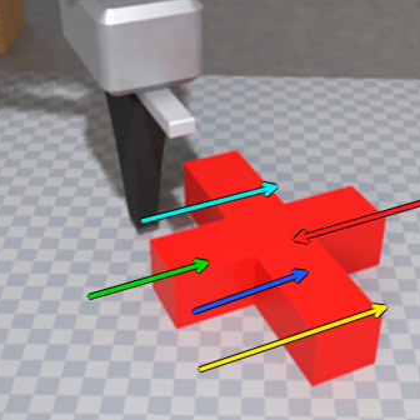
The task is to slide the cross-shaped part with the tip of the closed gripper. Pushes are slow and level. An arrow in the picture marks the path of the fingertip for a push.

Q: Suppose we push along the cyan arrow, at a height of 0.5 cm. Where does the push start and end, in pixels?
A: From (143, 220) to (274, 186)

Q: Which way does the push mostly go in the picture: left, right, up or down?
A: right

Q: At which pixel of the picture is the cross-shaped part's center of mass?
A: (269, 252)

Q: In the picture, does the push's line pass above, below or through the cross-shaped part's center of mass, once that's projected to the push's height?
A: Above it

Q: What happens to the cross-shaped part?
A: It slides, and turns clockwise by about 40° (seen from above).
